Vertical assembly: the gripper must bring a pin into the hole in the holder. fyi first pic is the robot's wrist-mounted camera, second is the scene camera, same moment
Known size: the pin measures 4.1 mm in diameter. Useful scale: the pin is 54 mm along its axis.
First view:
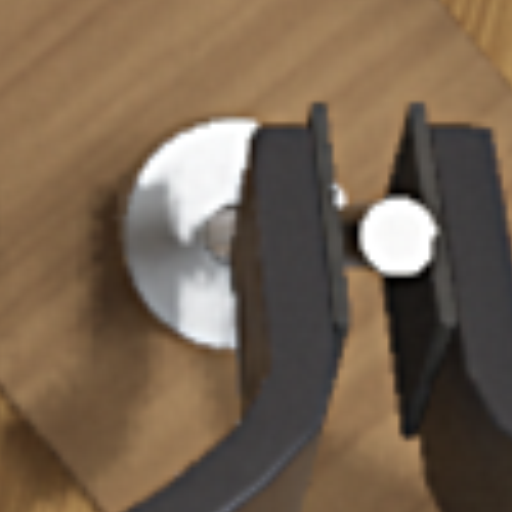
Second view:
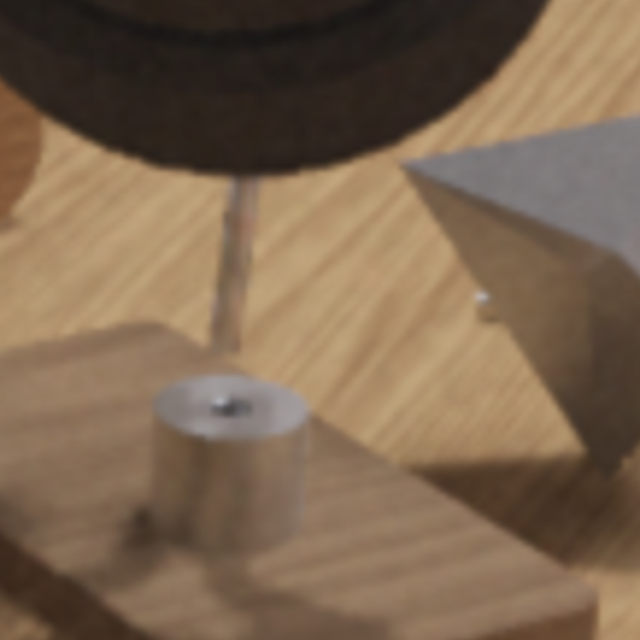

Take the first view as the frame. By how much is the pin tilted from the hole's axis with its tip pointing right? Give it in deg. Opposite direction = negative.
-5
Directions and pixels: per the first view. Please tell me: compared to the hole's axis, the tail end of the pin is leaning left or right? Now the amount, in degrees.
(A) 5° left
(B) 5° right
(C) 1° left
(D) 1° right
B
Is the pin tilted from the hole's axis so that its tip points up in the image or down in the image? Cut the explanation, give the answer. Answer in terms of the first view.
down
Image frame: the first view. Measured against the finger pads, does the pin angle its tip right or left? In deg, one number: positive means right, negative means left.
-5
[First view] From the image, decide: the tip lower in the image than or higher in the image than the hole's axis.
higher
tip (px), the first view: (230, 233)
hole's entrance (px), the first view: (236, 235)
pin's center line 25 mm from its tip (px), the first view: (293, 234)
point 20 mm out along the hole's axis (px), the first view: (263, 262)
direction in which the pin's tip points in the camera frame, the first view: [-0.09, 0.10, 0.99]
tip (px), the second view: (223, 350)
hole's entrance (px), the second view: (230, 406)
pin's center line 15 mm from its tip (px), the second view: (238, 234)
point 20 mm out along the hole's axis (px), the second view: (236, 257)
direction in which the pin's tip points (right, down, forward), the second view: [-0.14, 0.91, 0.38]
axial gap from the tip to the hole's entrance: 7.2 mm
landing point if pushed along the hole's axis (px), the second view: (221, 403)
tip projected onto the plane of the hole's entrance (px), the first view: (221, 225)
